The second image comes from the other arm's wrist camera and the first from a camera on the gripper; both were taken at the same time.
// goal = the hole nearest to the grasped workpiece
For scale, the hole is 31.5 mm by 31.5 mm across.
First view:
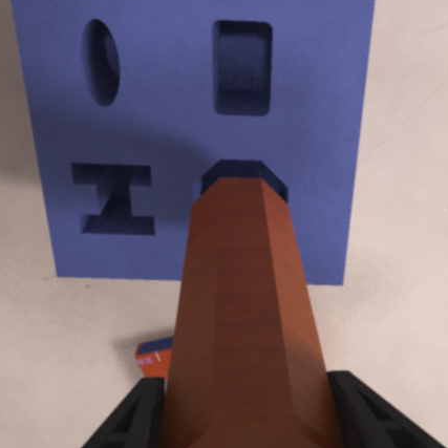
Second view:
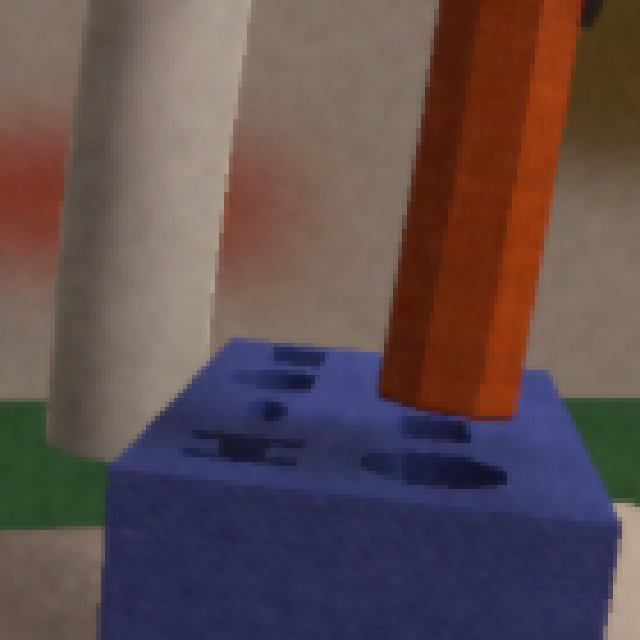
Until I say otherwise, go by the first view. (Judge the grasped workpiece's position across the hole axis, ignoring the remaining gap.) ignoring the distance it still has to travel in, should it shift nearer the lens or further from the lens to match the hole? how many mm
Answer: further from the lens, 1 mm
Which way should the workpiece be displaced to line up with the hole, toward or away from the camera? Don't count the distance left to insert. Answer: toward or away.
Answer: away
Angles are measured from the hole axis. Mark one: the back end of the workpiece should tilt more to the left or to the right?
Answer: left
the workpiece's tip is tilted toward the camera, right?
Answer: no
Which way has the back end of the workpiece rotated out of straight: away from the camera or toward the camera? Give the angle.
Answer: Toward the camera, 3.5°
